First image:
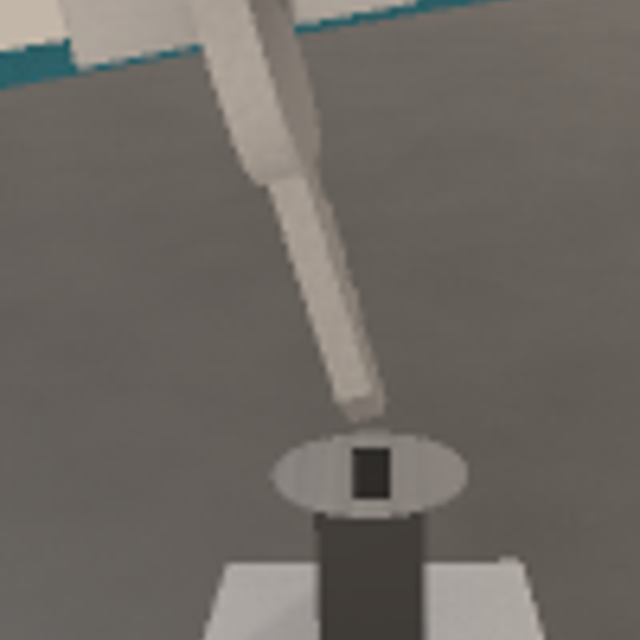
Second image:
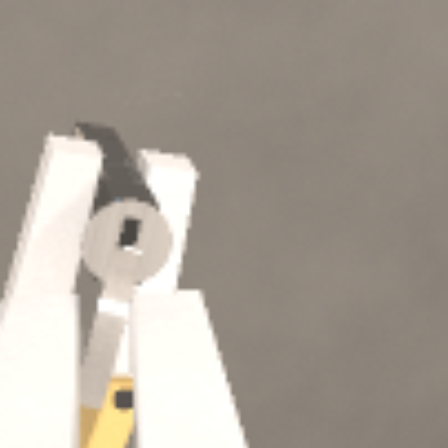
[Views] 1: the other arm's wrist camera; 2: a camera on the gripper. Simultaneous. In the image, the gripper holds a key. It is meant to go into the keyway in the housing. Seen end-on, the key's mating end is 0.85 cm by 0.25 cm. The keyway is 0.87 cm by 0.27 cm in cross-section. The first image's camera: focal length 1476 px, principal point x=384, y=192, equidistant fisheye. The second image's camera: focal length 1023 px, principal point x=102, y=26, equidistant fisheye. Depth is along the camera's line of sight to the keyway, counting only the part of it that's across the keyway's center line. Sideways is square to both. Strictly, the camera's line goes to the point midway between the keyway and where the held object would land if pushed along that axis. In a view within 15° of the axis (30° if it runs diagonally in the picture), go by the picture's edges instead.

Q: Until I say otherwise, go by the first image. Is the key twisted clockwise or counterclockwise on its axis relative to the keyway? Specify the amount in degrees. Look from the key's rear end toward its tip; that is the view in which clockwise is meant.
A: clockwise, 1°
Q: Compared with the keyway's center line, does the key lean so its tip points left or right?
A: right
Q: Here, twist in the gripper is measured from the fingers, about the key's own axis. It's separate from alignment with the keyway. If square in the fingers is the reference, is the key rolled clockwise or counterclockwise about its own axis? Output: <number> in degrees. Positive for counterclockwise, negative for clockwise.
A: -15
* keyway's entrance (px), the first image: x=370, y=473
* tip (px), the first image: x=368, y=411
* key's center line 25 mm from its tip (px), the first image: x=267, y=85
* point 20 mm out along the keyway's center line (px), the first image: x=366, y=212
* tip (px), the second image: x=131, y=254
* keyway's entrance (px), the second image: x=126, y=243
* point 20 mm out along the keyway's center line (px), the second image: x=150, y=295
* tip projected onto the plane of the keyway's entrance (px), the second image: x=126, y=243
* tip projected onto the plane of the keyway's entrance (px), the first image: x=369, y=472
